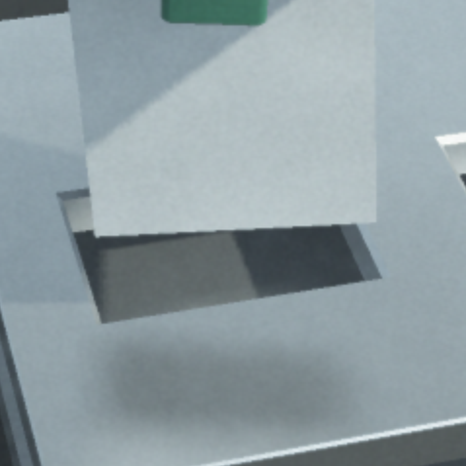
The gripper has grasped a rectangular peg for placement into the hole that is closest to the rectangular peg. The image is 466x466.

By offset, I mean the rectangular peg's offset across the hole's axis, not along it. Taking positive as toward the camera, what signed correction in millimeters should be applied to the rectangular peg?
-11 mm
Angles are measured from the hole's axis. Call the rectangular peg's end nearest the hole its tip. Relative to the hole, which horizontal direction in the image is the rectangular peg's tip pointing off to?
Right
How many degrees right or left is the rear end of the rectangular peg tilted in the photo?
5° left.
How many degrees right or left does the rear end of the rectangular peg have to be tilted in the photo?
5° right.
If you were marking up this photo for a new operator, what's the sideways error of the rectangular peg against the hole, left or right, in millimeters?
Right, 2 mm
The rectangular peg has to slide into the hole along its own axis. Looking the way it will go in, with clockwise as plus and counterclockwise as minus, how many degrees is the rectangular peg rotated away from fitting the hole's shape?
+14°
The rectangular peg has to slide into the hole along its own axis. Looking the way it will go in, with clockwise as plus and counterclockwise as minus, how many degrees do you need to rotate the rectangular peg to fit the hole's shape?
-14°
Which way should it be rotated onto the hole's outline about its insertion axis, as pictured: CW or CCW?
CCW
